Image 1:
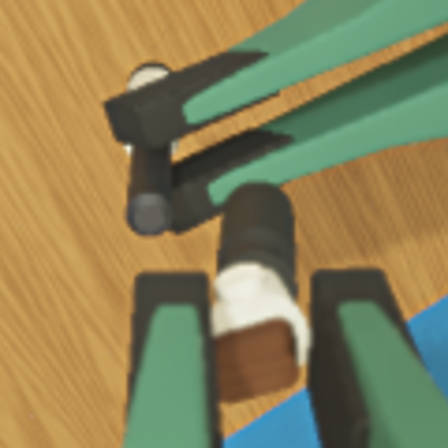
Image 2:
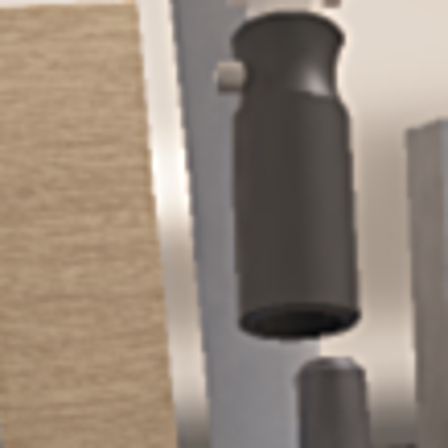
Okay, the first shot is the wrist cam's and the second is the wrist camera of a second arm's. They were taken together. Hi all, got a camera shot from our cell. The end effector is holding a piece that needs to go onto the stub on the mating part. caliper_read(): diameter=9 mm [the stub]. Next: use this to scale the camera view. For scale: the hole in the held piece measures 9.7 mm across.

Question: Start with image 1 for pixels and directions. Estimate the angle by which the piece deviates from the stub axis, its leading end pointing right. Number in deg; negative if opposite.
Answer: 6
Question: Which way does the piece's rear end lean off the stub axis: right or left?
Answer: left
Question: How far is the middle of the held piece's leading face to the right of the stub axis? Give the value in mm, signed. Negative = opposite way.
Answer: 20.2
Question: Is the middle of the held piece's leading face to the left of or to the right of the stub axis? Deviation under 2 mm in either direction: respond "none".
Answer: right
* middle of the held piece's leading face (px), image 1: (257, 213)
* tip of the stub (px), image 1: (149, 219)
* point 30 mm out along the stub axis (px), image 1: (146, 290)
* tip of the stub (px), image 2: (329, 360)
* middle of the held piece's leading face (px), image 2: (298, 324)
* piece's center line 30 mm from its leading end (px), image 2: (287, 63)
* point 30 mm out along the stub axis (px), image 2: (312, 124)
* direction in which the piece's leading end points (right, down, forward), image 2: [0.03, 0.98, -0.17]
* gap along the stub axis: 0.8 mm
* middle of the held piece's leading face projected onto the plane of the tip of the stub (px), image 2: (299, 332)
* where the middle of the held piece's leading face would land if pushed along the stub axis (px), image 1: (257, 211)
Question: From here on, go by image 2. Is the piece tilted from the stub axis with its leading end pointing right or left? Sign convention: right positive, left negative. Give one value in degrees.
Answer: -1
